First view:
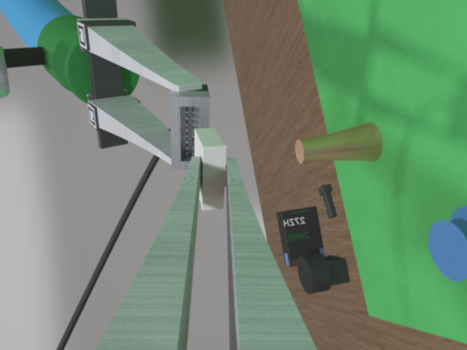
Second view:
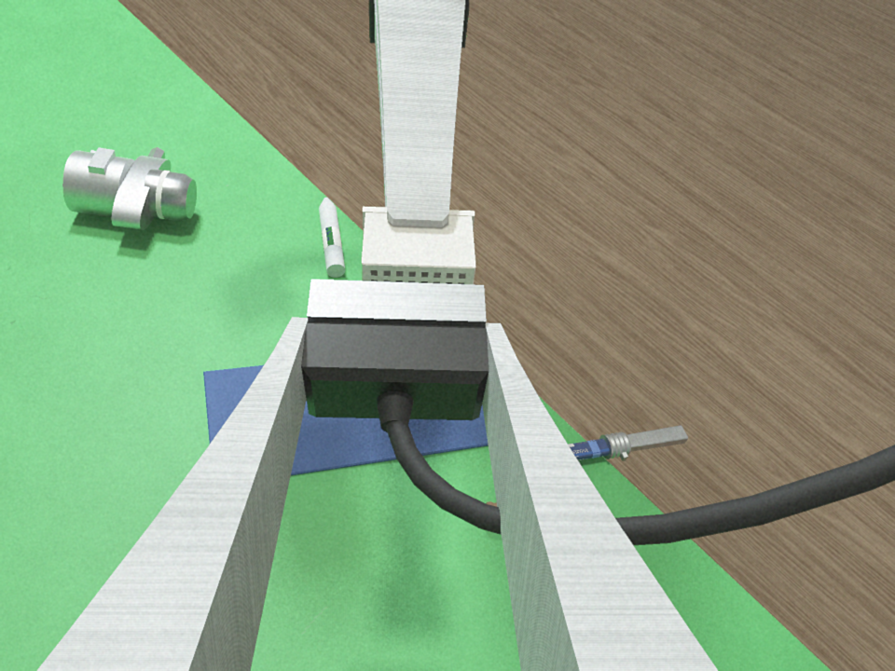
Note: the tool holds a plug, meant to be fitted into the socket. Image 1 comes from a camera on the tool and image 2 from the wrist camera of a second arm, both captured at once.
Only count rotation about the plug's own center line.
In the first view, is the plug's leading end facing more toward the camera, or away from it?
Away
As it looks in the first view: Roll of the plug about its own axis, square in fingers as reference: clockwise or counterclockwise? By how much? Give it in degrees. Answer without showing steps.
0°
